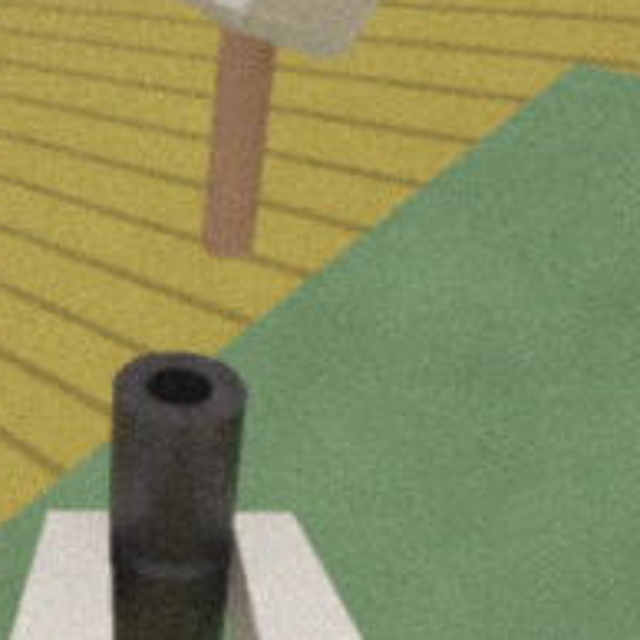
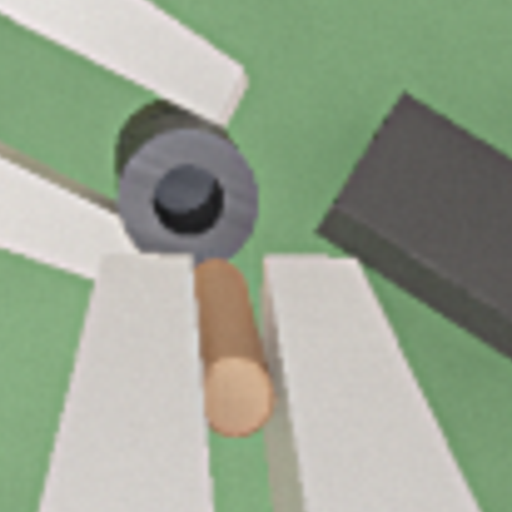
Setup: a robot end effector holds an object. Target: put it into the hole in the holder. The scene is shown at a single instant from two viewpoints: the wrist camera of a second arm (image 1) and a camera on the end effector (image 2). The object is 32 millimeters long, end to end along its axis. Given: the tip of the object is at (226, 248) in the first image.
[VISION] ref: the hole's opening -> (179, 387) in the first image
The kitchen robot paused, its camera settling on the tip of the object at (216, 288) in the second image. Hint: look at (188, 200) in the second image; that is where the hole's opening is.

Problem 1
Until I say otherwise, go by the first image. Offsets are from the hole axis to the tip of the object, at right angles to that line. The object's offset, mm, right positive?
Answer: 3.1 mm
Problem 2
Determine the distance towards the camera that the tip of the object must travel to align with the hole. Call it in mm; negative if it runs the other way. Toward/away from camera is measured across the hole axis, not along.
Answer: +4.0
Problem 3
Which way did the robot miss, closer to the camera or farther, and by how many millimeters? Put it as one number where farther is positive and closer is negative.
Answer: +4.0 mm
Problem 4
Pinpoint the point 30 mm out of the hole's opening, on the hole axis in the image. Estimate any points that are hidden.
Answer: (201, 47)
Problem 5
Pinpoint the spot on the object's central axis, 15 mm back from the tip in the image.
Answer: (244, 78)
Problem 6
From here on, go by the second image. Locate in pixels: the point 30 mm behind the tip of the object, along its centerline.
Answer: (233, 389)
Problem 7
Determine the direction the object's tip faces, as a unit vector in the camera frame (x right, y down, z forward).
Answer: [0.07, 0.03, 1.00]
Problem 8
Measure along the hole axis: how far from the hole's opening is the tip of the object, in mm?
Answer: 11.6 mm
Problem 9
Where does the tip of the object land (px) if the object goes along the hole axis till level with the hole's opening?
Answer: (207, 260)
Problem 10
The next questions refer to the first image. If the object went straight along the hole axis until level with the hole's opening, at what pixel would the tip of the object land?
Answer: (216, 364)
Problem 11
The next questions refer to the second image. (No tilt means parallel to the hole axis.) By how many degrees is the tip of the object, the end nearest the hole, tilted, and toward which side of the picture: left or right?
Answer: 2° to the right
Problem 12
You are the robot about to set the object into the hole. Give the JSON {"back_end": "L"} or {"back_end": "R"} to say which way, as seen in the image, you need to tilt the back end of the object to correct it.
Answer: {"back_end": "R"}
